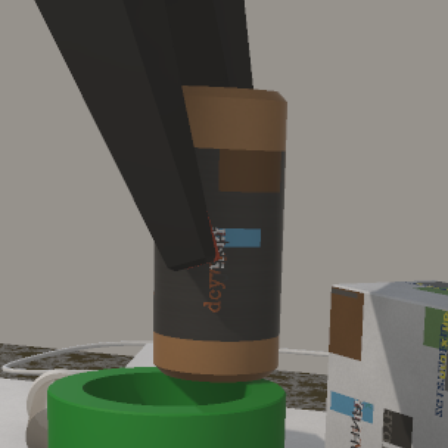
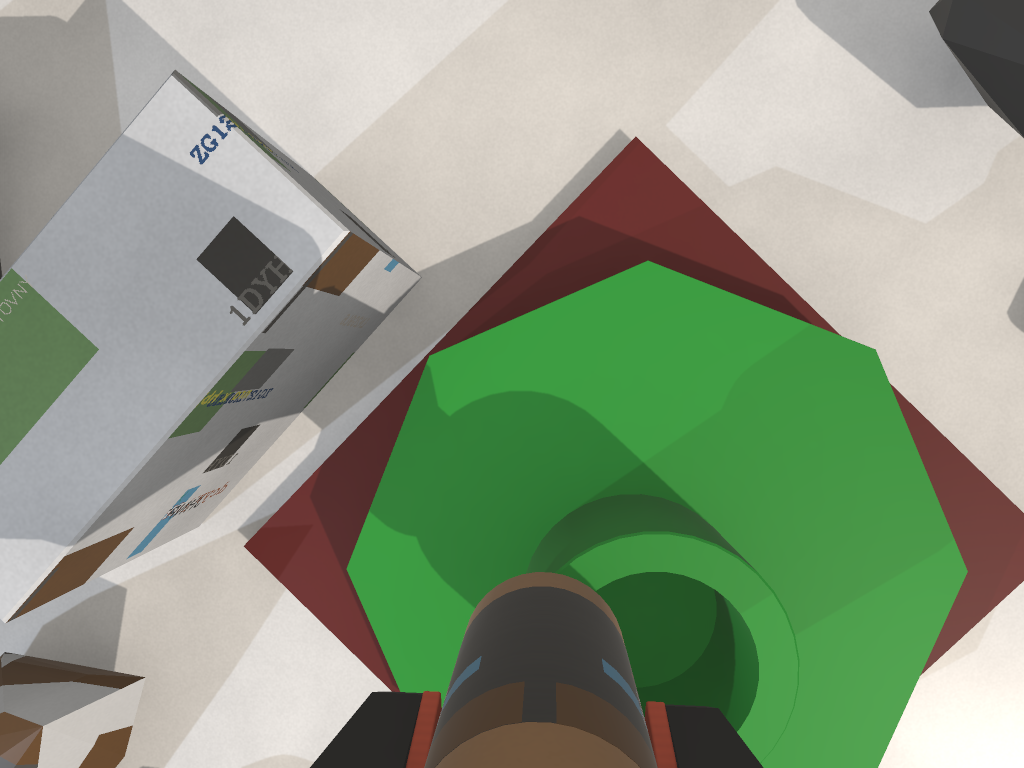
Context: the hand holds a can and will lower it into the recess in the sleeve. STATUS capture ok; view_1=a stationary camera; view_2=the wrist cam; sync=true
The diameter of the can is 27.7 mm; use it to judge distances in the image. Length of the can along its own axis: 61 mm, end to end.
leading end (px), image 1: [215, 372]
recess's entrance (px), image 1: [168, 388]
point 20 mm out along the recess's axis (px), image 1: [169, 292]
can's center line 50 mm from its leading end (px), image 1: [221, 141]
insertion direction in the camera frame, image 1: [-0.04, 0.97, 0.24]
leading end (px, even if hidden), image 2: [543, 645]
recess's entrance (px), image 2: [656, 670]
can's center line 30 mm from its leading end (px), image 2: [541, 746]
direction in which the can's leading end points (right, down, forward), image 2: [0.06, -0.05, 1.00]
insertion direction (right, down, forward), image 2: [0.06, -0.05, 1.00]
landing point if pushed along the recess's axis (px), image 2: [543, 645]
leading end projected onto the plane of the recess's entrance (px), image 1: [215, 373]

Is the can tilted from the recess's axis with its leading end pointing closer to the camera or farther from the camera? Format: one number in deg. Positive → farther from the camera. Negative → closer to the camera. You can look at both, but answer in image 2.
0

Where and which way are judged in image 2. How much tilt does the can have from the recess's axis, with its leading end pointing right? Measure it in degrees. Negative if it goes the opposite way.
0

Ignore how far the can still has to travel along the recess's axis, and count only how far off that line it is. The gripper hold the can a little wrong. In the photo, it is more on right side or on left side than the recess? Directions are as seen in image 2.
Left side

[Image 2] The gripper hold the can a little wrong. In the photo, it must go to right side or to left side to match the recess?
Right side

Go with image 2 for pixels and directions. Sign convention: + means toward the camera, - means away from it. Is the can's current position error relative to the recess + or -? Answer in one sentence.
The error is +.
